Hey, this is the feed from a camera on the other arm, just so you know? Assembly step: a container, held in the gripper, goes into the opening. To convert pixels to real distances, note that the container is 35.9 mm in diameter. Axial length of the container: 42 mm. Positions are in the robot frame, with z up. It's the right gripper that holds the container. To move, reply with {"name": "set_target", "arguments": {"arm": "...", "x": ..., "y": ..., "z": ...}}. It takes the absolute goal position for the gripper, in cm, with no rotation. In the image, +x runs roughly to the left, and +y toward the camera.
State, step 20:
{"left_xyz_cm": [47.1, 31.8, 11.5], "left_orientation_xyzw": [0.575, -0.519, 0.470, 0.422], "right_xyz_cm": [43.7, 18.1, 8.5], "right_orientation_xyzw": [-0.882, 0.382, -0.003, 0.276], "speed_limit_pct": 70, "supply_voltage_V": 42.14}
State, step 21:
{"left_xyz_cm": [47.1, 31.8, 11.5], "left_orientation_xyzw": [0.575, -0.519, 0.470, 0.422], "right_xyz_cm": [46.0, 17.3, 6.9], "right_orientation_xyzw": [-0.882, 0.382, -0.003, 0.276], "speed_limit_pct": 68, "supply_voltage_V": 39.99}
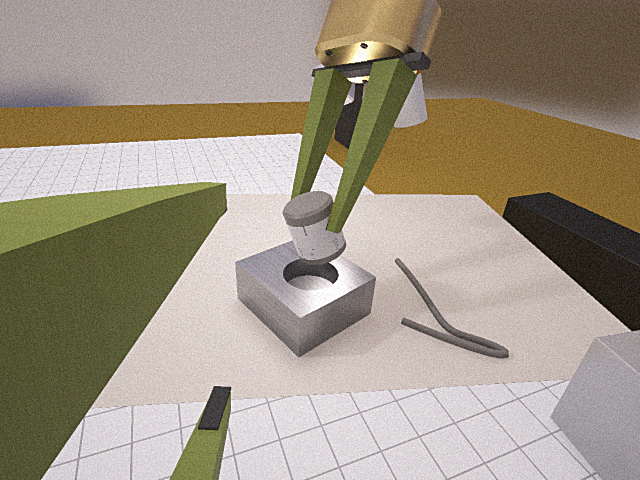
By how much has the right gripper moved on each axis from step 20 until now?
[2.3, -0.8, -1.6]

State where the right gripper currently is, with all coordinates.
[46.0, 17.3, 6.9]

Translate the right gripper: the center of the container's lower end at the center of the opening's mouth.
{"name": "set_target", "arguments": {"arm": "right", "x": 46.7, "y": 18.5, "z": 5.7}}
